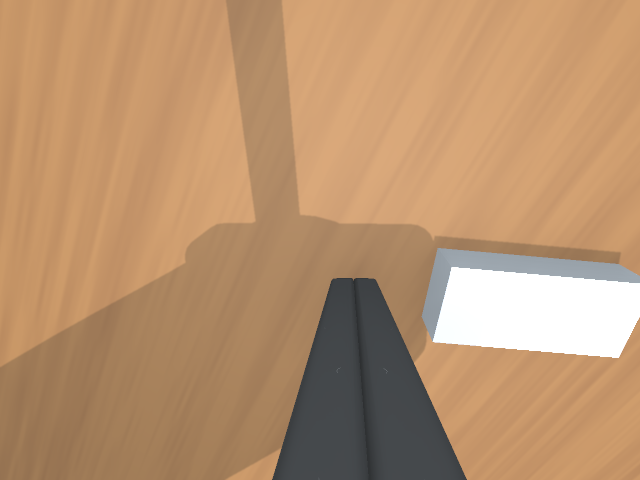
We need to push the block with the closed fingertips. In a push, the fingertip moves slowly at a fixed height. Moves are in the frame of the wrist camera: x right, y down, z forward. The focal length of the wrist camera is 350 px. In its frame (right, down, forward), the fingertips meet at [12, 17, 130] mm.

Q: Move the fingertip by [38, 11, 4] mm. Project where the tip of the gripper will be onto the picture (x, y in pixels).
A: [450, 313]

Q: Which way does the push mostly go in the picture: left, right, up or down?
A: right

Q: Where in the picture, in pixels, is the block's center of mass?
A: [527, 302]

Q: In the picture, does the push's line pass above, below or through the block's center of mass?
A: Below it

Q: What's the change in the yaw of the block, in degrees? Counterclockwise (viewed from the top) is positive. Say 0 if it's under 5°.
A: 14
